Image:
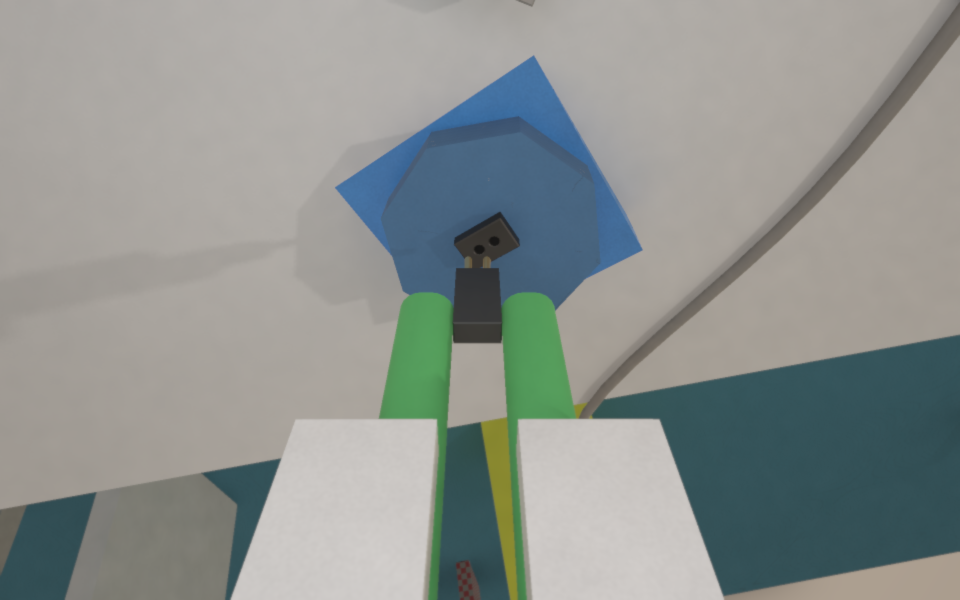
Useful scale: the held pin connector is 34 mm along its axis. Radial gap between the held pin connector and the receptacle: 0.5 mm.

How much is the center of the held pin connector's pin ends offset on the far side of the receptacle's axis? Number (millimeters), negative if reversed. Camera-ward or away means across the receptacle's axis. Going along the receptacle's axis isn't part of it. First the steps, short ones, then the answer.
Leading end at [477, 259], receptacle at [486, 246]
Gap along the axis ≈ 6.5 mm
Pushed straight in, it lands at [478, 248]
Its miss has a component of 2.4 px away from the camera
Scale that way ≈ 3.08 px/mm
Offset = 2.4 / 3.08 = 0.8 mm
Final answer: 0.8
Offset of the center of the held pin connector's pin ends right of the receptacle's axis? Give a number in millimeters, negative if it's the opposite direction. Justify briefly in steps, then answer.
Leading end at [477, 259], receptacle at [486, 246]
Gap along the axis ≈ 6.5 mm
Pushed straight in, it lands at [478, 248]
Its miss has a component of 8.6 px left
Scale that way ≈ 3.51 px/mm
Offset = 8.6 / 3.51 = 2.5 mm
Final answer: -2.5
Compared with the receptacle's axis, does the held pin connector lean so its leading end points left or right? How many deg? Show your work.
Leading end at [477, 259]
30 mm back along its center line: [477, 324]
If it were straight, that would be at [474, 324]
The difference has a component of 3.3 px right
At about 4.3 px/mm, that's 3.3 / 4.3 = 0.8 mm
Its back end leans asin(0.8 / 30) = 2° that way, so its leading end points left
Final answer: Left, 2 deg
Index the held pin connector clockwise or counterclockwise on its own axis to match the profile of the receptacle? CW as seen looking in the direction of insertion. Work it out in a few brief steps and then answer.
Across its leading end, its midline runs from [464, 259] to [490, 259]
Matched to the receptacle, that would run from [466, 265] to [488, 253]
So it's rolled about 33° clockwise
Final answer: Counterclockwise
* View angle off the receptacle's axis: 29 deg
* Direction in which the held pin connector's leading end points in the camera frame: [0.00, -0.56, 0.83]
